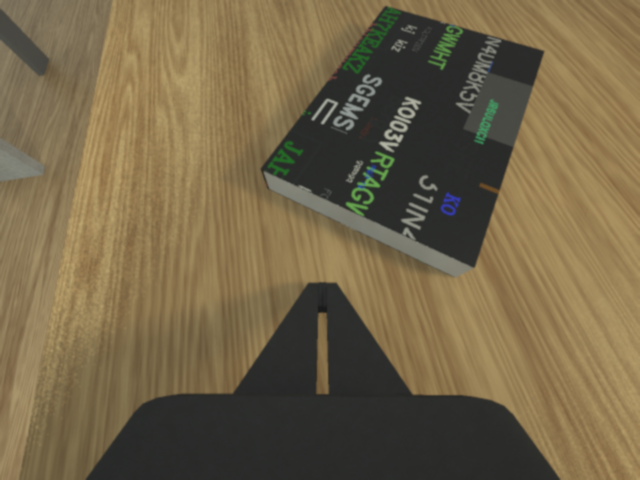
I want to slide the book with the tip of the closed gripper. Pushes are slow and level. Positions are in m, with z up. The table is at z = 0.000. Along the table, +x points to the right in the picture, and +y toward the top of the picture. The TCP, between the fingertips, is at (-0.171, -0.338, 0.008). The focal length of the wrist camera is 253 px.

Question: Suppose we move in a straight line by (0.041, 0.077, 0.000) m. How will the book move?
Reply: It slides along with almost no turn.

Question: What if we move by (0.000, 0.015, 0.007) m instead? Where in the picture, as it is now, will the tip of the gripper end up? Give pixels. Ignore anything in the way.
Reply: (322, 255)

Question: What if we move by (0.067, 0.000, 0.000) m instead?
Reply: (440, 284)

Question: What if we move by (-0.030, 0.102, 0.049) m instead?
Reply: (266, 81)
